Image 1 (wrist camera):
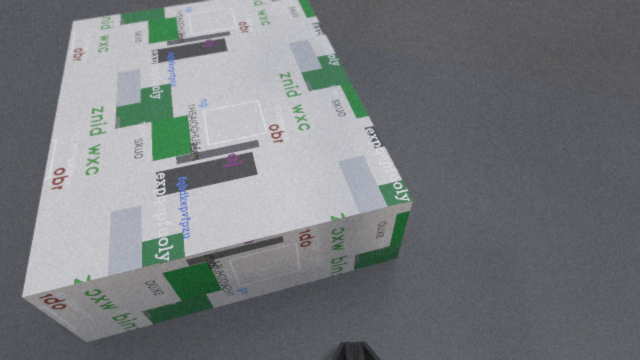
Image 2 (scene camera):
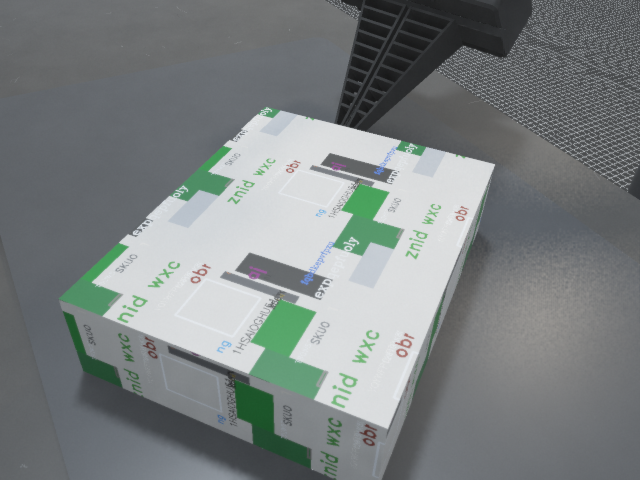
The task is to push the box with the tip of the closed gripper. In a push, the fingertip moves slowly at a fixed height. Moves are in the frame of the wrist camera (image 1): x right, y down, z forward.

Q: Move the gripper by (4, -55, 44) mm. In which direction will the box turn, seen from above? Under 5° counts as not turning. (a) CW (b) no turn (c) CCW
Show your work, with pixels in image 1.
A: The push goes from (353, 350) to (354, 203).
In image 1, it goes mostly up.
The center of mass is at (216, 126). Projected to the push's height, it's at (221, 143).
The push's line passes right of the center of mass.
Pushing up, right of the center of mass, turns it counterclockwise.
Answer: c

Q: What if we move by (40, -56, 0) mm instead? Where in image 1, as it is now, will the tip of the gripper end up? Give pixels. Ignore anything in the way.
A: (456, 207)

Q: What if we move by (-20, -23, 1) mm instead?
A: (302, 289)
